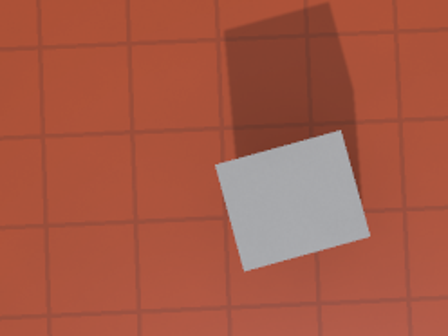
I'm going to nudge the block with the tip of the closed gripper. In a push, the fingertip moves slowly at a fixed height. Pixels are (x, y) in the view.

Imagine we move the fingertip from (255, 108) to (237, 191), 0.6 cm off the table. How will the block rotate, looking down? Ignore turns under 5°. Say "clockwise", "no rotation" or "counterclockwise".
counterclockwise
